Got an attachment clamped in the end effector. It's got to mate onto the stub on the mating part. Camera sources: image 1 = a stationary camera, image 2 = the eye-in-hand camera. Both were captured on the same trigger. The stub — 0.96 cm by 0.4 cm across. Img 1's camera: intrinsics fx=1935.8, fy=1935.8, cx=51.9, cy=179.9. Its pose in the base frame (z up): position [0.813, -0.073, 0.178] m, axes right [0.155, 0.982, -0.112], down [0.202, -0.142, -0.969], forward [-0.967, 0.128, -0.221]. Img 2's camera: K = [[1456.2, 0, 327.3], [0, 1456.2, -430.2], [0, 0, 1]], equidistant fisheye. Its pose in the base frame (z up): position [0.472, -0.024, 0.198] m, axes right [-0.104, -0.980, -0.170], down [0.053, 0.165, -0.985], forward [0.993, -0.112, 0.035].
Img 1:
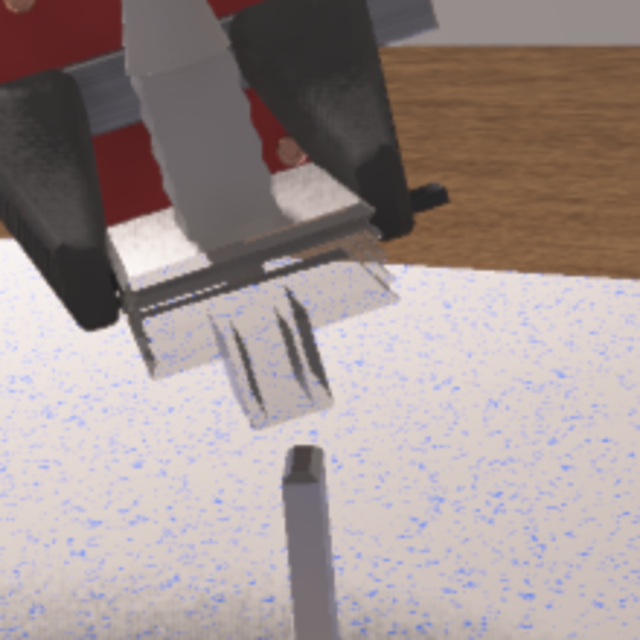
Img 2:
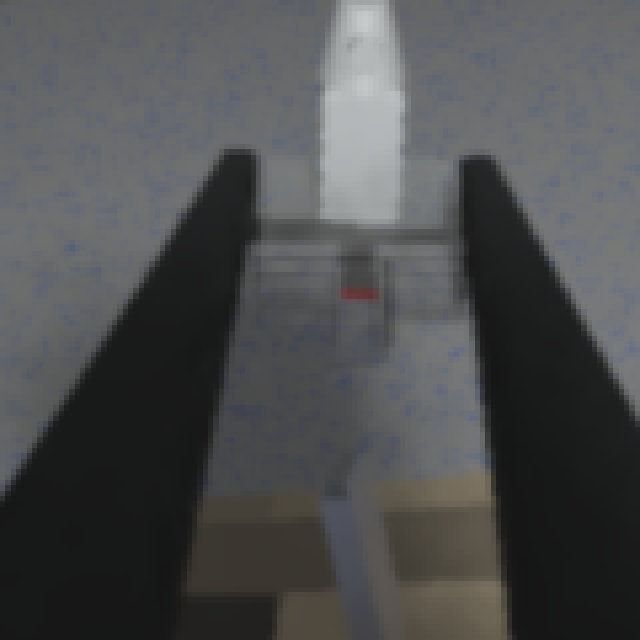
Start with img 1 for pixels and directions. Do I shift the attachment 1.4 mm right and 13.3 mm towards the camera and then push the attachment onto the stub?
Not yet. That move goes the wrong way. Swing the attachment's back end 11 degrees right, pivoting on its lower end. Roll it 14 degrees clockwise, as seen from its back end. Move the attachment 1.4 mm right and 13.3 mm away from the camera. Then push it straight on.
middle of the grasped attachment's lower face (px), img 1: (282, 400)
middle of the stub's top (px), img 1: (302, 457)
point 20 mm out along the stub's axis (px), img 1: (286, 278)
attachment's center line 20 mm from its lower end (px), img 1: (224, 210)
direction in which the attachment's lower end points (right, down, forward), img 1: [0.30, 0.94, 0.17]
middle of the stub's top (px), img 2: (343, 470)
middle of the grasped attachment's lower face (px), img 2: (353, 336)
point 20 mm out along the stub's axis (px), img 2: (313, 329)
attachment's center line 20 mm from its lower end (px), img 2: (357, 194)
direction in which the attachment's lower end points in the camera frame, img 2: [-0.02, 1.00, 0.02]
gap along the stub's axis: 11.4 mm
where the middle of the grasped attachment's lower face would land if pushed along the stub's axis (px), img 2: (368, 411)
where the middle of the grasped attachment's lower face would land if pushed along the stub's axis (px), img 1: (292, 508)
